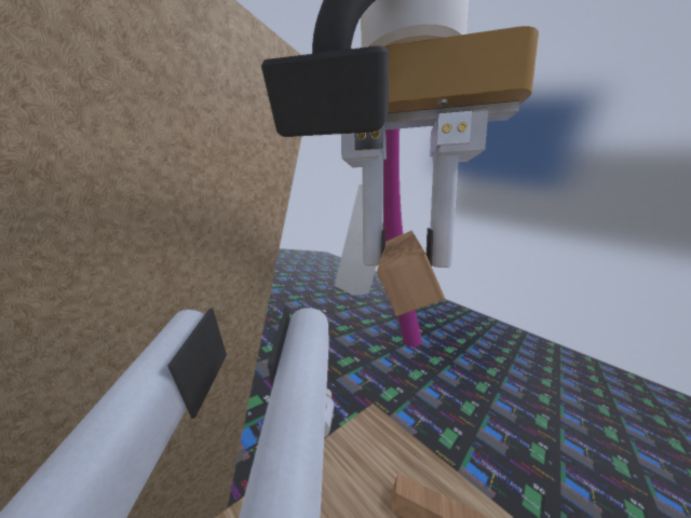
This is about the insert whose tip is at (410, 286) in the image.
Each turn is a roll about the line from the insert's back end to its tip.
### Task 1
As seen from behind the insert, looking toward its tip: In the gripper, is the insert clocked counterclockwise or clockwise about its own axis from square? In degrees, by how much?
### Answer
Clockwise, 24 deg
